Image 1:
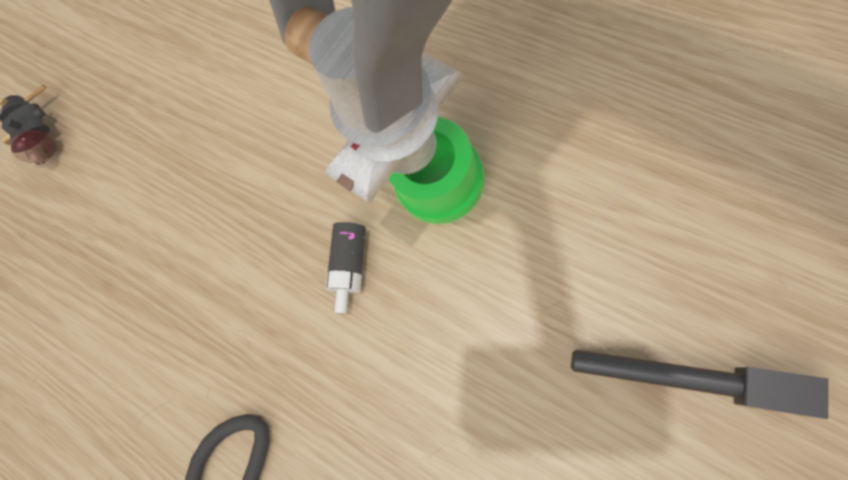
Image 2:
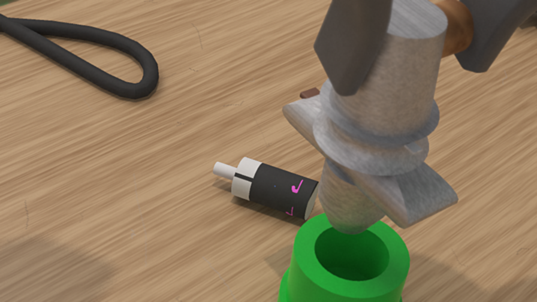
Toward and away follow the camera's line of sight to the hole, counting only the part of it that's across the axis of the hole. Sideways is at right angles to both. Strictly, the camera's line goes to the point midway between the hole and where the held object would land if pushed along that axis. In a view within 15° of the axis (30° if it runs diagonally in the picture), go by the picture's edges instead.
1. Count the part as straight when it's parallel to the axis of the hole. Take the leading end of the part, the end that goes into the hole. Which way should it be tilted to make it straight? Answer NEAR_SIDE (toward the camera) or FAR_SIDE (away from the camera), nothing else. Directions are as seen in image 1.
FAR_SIDE

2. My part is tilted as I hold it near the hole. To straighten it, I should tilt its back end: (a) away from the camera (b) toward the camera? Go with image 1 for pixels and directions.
b

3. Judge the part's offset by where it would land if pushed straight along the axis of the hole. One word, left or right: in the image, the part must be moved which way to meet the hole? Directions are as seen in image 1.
right

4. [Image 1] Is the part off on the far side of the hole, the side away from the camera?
No

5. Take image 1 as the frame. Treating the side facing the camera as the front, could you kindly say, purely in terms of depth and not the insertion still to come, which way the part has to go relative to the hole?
Toward the back
